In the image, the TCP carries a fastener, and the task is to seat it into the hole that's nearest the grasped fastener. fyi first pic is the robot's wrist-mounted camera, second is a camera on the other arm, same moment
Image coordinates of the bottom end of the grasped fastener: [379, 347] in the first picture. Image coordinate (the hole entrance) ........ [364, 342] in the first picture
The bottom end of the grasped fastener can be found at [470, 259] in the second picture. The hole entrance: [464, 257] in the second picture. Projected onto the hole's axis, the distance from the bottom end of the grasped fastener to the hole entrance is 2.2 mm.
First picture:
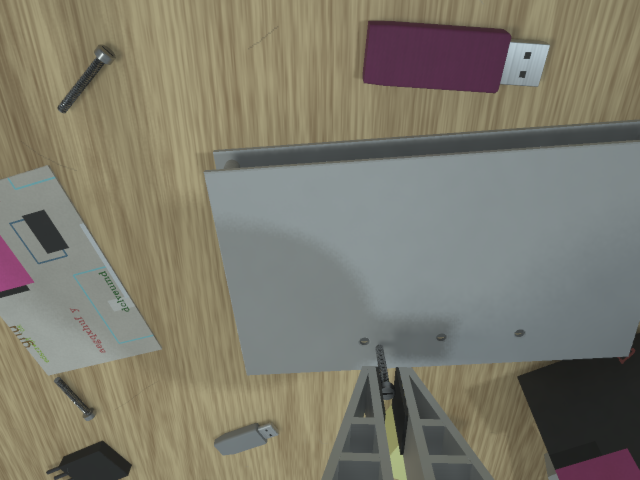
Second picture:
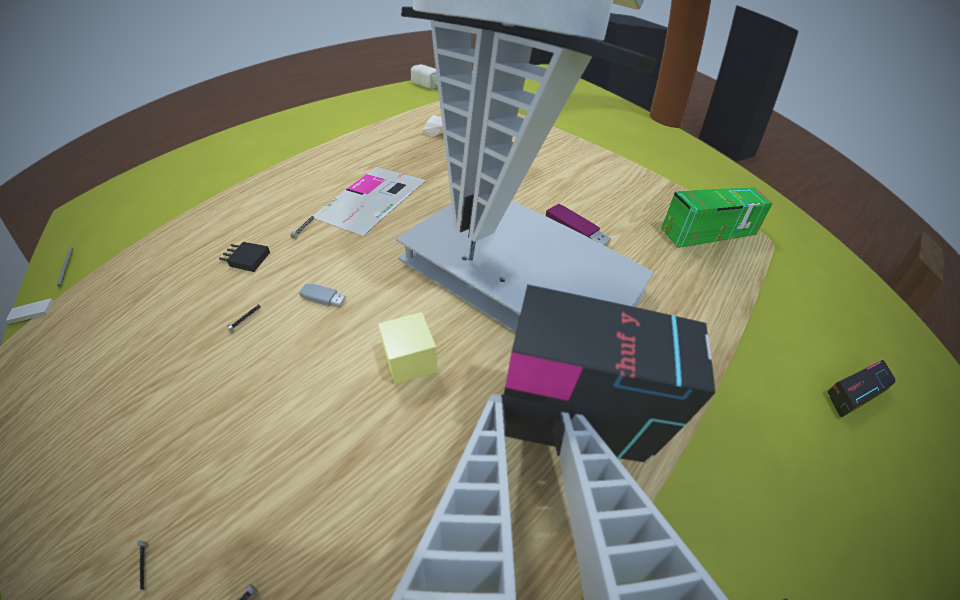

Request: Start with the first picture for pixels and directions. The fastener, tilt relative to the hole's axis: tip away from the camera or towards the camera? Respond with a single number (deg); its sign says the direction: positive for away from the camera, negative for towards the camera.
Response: 8
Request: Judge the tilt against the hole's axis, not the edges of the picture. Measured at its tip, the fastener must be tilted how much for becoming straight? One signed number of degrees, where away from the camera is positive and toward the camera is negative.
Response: -8°
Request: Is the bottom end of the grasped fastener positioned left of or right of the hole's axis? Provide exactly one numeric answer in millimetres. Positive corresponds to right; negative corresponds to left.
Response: 5.0
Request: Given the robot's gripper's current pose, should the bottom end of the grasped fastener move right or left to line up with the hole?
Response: Left
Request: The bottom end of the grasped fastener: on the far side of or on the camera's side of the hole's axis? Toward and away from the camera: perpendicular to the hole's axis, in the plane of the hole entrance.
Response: Far side
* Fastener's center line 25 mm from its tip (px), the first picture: [386, 393]
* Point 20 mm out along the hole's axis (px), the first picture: [368, 383]
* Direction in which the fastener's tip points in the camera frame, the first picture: [0.01, -0.41, 0.91]
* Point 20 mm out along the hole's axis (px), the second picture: [465, 231]
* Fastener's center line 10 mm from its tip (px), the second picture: [472, 245]
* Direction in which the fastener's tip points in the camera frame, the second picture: [-0.14, 0.73, 0.67]
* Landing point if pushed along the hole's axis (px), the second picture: [470, 262]
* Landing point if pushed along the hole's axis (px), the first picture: [378, 343]
